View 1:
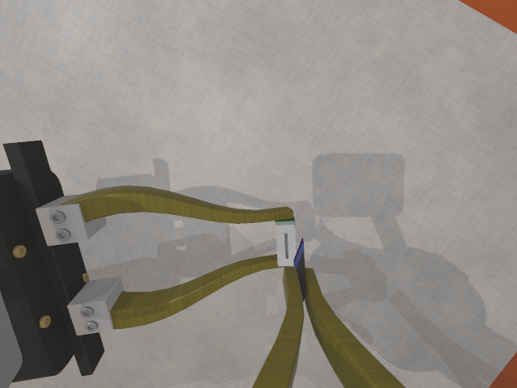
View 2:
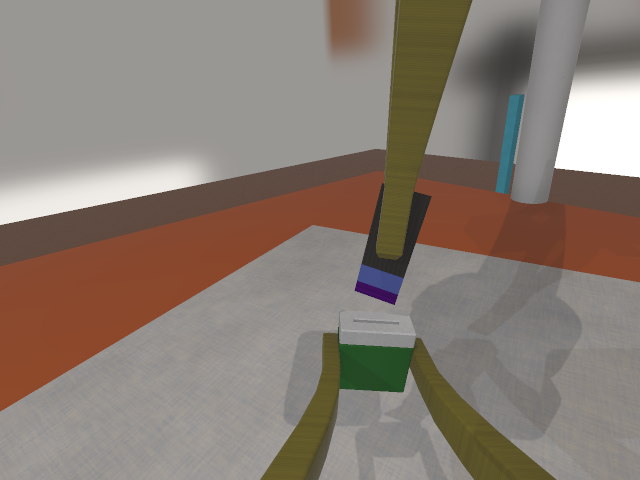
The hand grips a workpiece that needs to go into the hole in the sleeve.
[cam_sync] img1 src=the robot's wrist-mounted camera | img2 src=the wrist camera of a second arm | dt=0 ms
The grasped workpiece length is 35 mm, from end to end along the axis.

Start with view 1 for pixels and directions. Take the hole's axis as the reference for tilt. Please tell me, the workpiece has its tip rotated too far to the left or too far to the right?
Too far to the right.
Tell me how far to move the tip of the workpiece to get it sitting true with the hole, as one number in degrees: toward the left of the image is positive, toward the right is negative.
5°
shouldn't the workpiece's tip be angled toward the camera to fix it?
no
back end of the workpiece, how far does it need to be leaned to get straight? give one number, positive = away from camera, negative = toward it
-5°
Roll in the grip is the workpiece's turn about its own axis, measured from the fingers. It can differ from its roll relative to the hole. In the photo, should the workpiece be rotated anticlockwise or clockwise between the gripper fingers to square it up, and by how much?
It should be rotated 10° anticlockwise between the fingers.
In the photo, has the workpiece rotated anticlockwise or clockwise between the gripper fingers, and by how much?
It has rotated 10° clockwise between the fingers.
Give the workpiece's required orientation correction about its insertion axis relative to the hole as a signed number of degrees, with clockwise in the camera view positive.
-19°
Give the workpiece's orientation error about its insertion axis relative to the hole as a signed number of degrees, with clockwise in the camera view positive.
19°
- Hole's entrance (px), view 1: (286, 246)
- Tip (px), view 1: (298, 249)
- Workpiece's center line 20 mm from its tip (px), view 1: (299, 278)
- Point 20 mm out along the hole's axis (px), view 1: (289, 269)
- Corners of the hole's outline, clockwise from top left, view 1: (284, 233), (287, 233), (288, 258), (286, 258)
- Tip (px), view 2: (374, 297)
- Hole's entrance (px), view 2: (376, 321)
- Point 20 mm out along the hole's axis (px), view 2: (386, 262)
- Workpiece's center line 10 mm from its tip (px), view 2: (382, 270)
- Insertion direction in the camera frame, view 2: [-0.05, 0.90, 0.42]
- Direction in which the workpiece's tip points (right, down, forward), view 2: [-0.15, 0.86, 0.49]
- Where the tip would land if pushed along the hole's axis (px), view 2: (372, 310)
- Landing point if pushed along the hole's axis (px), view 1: (297, 244)
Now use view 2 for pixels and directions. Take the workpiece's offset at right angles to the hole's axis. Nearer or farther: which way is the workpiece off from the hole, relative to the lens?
Farther
